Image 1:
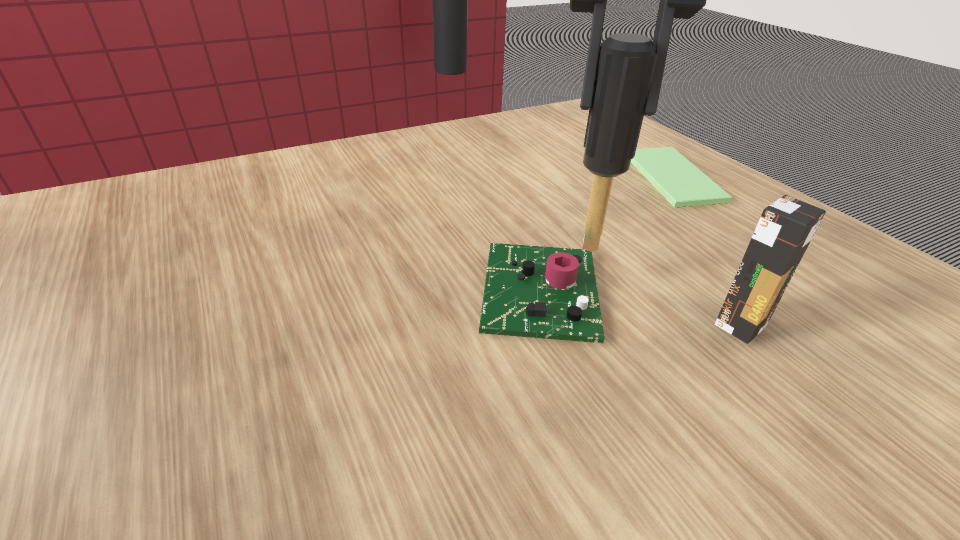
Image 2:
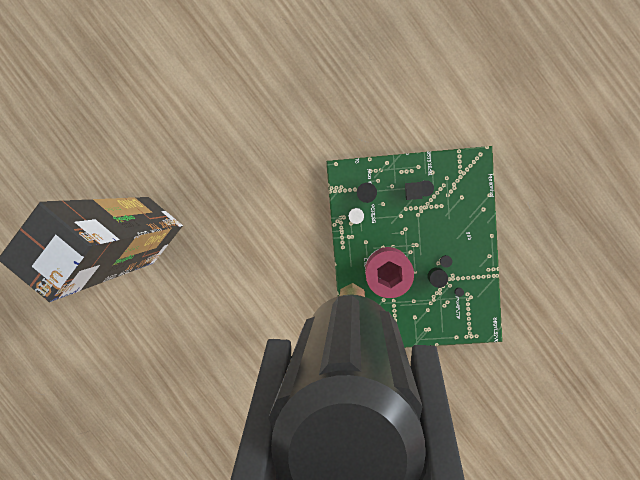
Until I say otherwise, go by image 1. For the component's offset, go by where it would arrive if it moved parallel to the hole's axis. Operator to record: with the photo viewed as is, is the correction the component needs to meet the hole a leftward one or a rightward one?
Leftward
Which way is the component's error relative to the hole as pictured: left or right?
Right
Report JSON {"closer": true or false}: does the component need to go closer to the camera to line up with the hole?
{"closer": true}
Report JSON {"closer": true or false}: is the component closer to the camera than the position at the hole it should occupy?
{"closer": false}
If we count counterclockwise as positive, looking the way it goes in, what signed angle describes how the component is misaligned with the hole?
-6°
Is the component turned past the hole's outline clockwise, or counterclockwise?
clockwise
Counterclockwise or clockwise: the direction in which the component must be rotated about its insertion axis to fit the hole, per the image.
counterclockwise
